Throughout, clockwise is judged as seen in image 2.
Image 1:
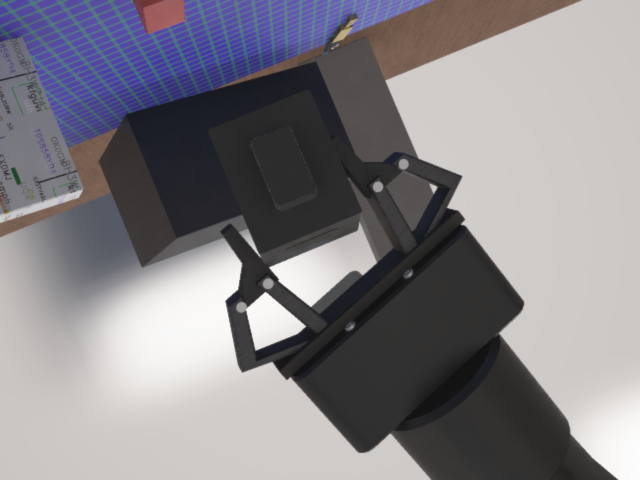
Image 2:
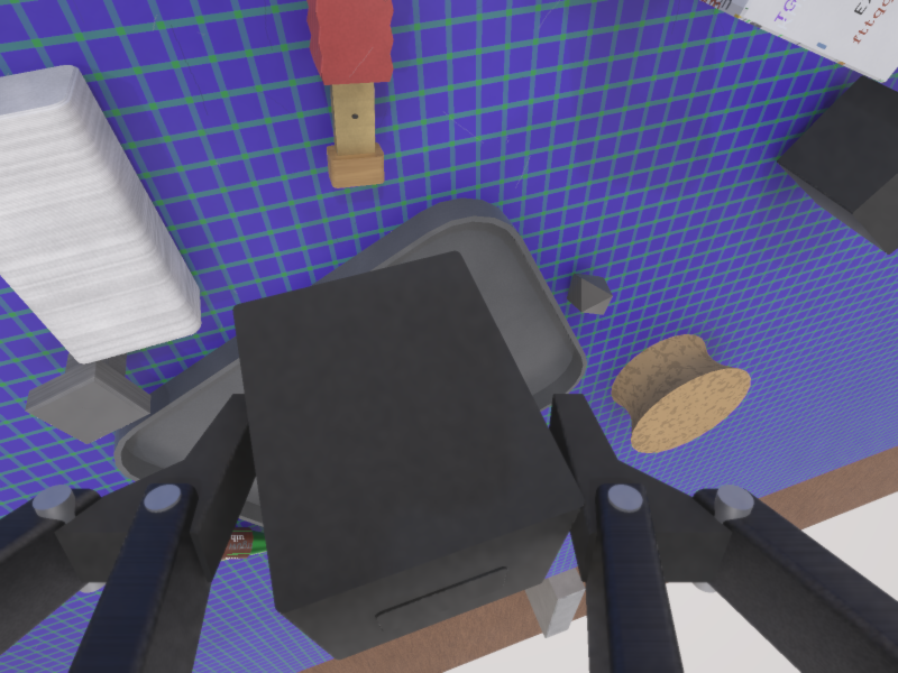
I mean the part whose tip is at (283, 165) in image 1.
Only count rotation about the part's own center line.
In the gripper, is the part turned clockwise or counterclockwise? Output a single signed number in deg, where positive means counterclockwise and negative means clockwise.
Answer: +19
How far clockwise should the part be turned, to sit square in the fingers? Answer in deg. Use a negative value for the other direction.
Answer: +19
